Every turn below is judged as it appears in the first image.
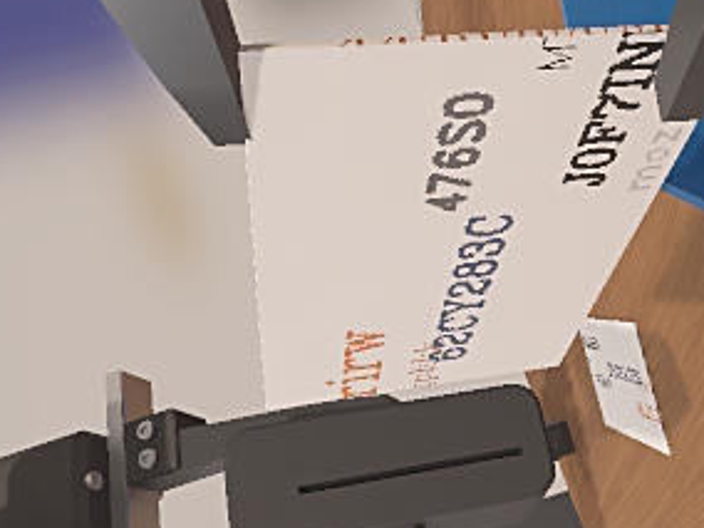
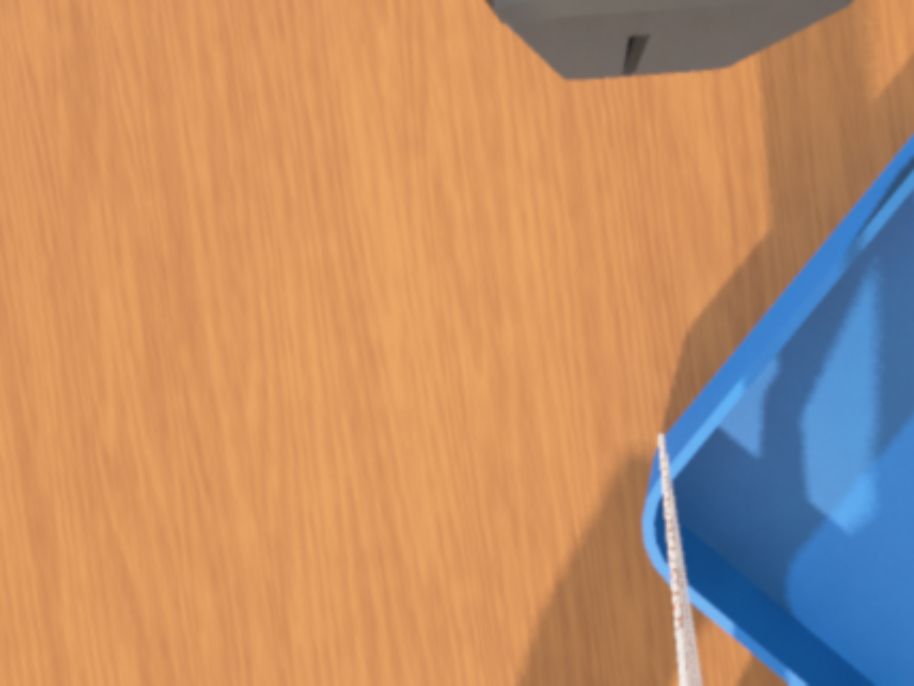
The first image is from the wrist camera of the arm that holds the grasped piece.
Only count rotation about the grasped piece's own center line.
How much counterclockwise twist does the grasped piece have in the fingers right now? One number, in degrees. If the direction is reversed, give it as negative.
+8
